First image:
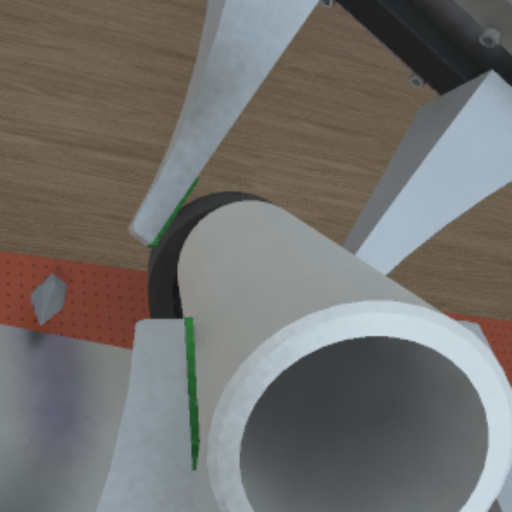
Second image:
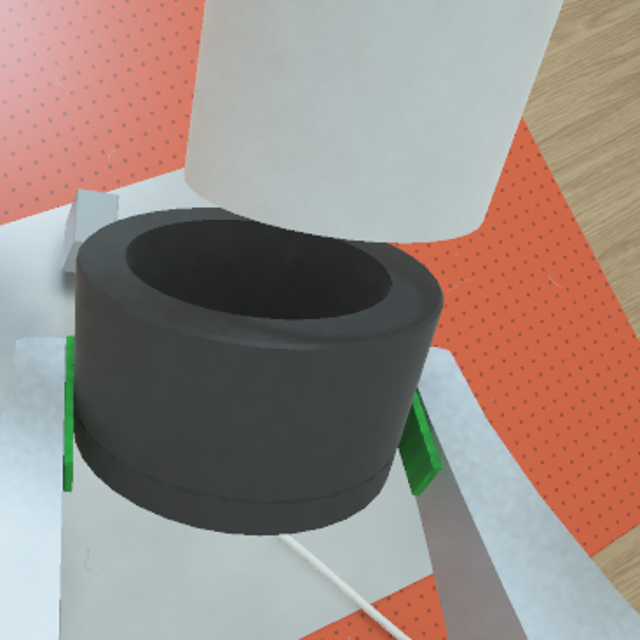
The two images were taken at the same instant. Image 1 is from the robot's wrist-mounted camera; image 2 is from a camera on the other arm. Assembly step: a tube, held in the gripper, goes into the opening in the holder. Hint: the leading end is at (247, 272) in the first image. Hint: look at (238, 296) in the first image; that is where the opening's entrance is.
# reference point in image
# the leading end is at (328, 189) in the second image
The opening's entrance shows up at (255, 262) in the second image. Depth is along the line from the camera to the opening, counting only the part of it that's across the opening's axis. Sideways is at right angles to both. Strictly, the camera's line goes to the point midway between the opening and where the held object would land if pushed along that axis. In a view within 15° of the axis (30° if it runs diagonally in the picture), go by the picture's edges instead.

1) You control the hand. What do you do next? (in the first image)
Move the tube 4.1 mm left and 6.7 mm farther from the camera. Then push it straight in.
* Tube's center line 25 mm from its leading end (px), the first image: (264, 299)
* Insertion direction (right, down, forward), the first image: [-0.01, -0.38, 0.93]
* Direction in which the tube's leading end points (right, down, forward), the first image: [0.00, -0.35, 0.94]
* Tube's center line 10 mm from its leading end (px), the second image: (354, 82)
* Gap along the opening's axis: 10.4 mm
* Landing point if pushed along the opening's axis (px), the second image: (308, 285)
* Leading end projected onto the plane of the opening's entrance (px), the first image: (241, 262)
